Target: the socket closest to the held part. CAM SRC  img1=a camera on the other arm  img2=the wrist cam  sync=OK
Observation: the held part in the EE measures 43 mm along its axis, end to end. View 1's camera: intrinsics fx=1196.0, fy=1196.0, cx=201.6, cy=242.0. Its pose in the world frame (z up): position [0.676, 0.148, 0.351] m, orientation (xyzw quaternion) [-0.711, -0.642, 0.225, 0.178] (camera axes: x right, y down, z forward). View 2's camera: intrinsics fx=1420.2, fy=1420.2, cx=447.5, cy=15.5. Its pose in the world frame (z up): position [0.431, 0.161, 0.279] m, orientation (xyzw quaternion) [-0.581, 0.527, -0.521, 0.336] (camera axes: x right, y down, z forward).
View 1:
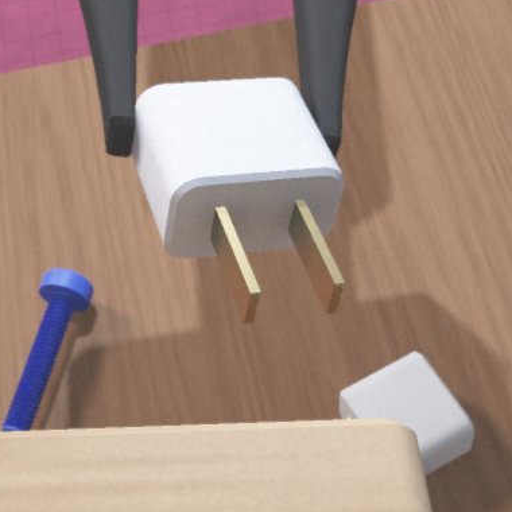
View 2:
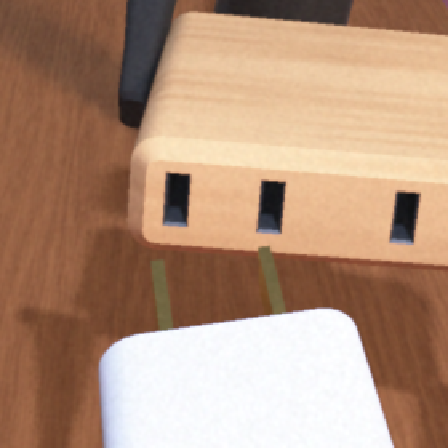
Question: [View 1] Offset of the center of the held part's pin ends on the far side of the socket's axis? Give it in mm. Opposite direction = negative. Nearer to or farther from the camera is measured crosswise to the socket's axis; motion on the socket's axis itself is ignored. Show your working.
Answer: View 1: leading end at [295, 305], socket at [310, 443]
View 2: leading end at [211, 272], socket at [224, 203]
Let g be the gap along the axis, d the offset away from view 1's camera, and s the offset to the right in view 1
s ≈ 0.5 mm
In view 1 it looks 19.5 mm out along the axis: 0.87 g - 0.5 d = 19.5
In view 2 it looks 8.3 mm out along the axis: 0.49 g + 0.86 d - 0.1 s = 8.3
Solving: g = 21.1 mm, d = -2.3 mm
Answer: -2.3
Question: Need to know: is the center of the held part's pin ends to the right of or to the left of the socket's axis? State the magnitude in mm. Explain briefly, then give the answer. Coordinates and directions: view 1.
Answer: Leading end at [295, 305], socket at [310, 443]
Gap along the axis ≈ 21.2 mm
Pushed straight in, it lands at [313, 434]
Its miss has a component of 3.7 px to the right
Scale that way ≈ 7.62 px/mm
Offset = 3.7 / 7.62 = 0.5 mm
Answer: 0.5 mm right
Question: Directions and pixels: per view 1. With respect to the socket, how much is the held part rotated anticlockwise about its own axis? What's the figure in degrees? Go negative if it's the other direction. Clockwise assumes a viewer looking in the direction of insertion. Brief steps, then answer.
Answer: Across its leading end, its midline runs from [247, 310] to [341, 299]
Matched to the socket, that would run from [247, 314] to [342, 296]
So it's rolled about 6° anticlockwise
Answer: 6
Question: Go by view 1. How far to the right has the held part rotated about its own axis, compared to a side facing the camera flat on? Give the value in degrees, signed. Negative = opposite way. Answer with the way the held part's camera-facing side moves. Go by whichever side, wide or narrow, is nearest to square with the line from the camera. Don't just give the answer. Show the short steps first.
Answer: Across its leading end, its midline runs from [247, 310] to [341, 299]
Square to the camera, that would run from [249, 325] to [341, 285]
So it's rolled about 26° to the right
Answer: 26
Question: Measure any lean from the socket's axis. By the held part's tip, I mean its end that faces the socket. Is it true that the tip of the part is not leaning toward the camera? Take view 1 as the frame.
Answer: No
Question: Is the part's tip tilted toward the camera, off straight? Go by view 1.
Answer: Yes.
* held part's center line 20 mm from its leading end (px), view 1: [253, 211]
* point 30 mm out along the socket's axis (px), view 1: [286, 267]
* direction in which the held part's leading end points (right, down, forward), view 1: [0.26, 0.68, -0.68]
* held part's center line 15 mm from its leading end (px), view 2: [226, 354]
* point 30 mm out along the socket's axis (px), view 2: [204, 331]
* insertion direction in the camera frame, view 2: [-0.07, -0.37, 0.93]
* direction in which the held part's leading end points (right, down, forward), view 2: [-0.26, -0.46, 0.85]
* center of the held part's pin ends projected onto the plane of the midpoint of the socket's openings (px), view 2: [224, 188]
